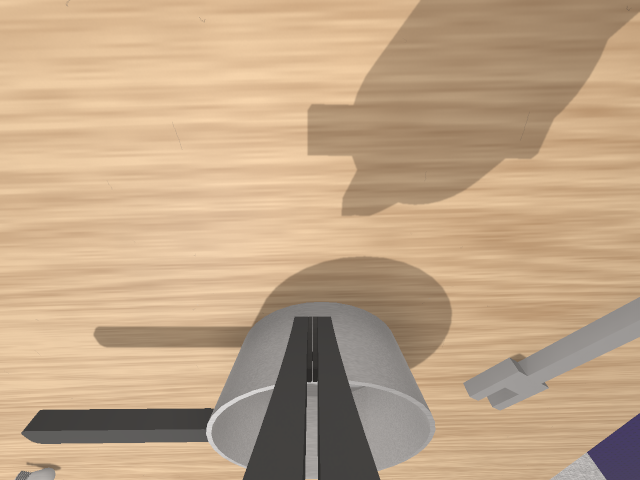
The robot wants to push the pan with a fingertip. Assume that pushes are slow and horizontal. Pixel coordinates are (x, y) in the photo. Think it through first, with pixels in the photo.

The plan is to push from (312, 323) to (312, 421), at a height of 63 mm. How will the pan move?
Center of mass: (312, 382)
The line of the push goes through the center of mass.
That leaves almost no lever to turn it.
Answer: It slides along with almost no turn.
